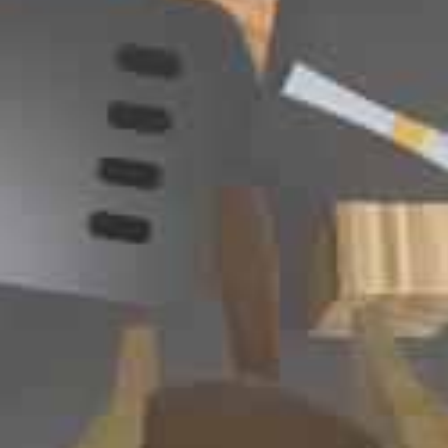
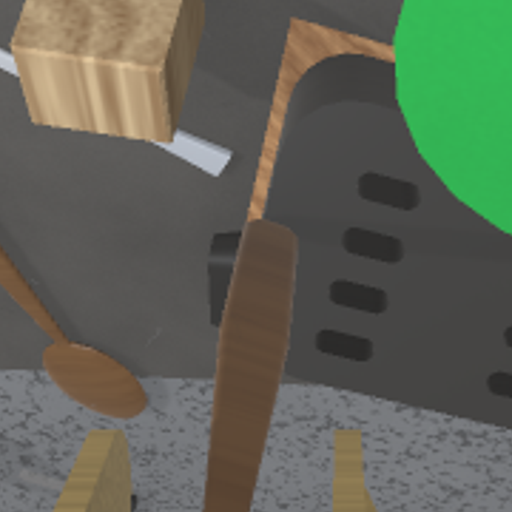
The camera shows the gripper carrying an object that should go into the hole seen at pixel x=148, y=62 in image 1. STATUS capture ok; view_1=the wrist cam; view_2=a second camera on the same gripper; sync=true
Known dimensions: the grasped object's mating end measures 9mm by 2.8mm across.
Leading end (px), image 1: (233,184)
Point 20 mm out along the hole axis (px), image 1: (144,82)
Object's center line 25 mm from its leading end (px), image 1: (238,224)
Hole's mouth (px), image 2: (344,345)
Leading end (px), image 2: (272,227)
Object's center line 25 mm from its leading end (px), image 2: (263,283)
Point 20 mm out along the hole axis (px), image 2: (344,398)
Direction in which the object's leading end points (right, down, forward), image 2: [0.00, -0.54, 0.84]
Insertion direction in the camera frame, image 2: [0.00, -0.54, 0.84]
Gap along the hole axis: 0 mm
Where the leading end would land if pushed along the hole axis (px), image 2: (272,227)
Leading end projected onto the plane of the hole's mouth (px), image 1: (233,183)
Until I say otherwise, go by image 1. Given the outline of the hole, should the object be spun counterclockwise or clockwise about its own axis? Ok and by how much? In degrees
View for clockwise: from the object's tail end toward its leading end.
4° counterclockwise
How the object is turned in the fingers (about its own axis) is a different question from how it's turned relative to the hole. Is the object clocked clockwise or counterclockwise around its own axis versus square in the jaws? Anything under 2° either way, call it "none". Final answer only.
Clockwise
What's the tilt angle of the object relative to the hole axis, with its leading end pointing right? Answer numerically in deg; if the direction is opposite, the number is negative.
0
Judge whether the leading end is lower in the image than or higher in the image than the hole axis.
Lower
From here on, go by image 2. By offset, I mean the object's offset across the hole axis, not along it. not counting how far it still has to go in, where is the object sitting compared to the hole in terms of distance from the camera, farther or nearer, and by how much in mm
nearer, 20 mm
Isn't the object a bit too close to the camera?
Yes
